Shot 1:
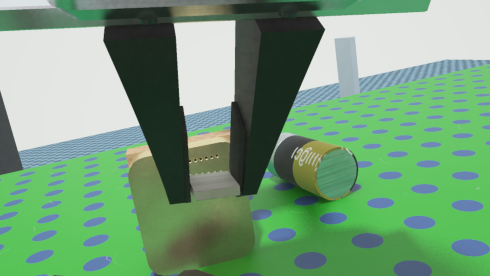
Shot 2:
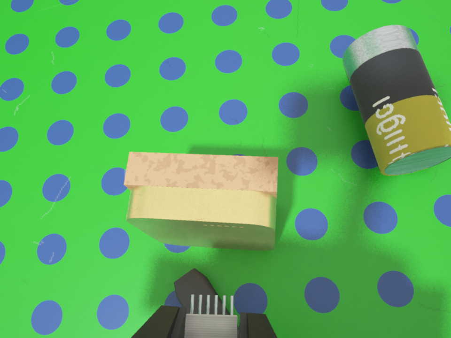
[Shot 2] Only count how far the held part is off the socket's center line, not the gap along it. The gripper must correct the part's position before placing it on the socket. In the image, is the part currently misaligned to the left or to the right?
To the left

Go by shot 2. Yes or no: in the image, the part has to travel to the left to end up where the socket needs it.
No

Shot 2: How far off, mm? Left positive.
1.5 mm

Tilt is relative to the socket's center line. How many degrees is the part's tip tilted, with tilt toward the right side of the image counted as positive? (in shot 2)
-3°

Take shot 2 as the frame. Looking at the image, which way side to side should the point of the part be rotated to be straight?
Right

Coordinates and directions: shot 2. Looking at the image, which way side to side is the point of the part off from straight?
Left
